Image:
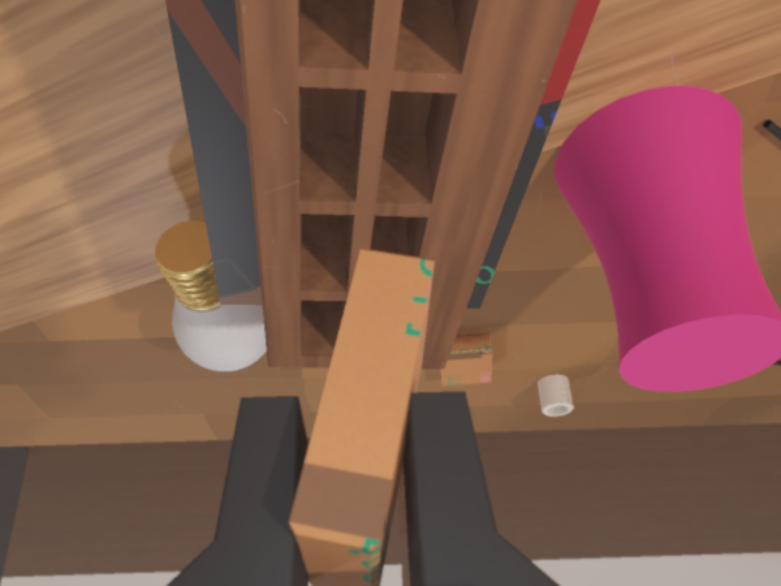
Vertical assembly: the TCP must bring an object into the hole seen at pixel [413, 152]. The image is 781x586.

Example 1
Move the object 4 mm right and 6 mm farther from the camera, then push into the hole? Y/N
No. Swing the object's back end 13° right and 2° farther from the camera, pivoting on its leading end. Twist it 5° clockwise, as seen from its back end. Then make that move, and guide it straight in.

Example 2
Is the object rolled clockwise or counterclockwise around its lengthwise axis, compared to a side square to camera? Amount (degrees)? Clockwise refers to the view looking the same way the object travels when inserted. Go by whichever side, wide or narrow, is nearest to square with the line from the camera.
Counterclockwise, 5°

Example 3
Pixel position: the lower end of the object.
x=395, y=306

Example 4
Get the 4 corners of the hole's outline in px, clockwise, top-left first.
x=390, y=90, x=457, y=93, x=431, y=204, x=376, y=202

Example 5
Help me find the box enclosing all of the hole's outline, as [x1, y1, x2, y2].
[376, 90, 457, 204]

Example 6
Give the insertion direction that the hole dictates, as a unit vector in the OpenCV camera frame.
[-0.03, -0.86, 0.51]

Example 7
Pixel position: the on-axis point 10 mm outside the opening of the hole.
x=416, y=195

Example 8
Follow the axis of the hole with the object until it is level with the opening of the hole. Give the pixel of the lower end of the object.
x=386, y=130

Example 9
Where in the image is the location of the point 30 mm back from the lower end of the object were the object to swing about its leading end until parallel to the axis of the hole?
x=406, y=504

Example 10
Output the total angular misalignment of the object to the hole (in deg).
13°
